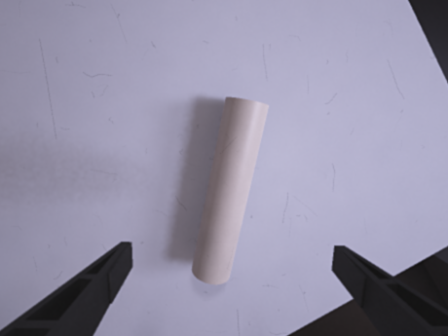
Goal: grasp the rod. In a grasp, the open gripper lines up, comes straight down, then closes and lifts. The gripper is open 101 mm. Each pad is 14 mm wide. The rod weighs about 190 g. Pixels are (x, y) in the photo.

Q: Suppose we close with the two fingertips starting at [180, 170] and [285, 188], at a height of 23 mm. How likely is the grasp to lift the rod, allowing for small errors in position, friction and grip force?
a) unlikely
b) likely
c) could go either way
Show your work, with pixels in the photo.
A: Way in: clear.
The fingers overlap it by 17 mm from their tips.
Width at the pads: 39 mm
Once gripped, the pads press on it about 10° from head-on.
Weight: about 190 g
Center of mass: [227, 191], 13 mm horizontally from the middle of where it's gripped
The pads can hold that.
Answer: b
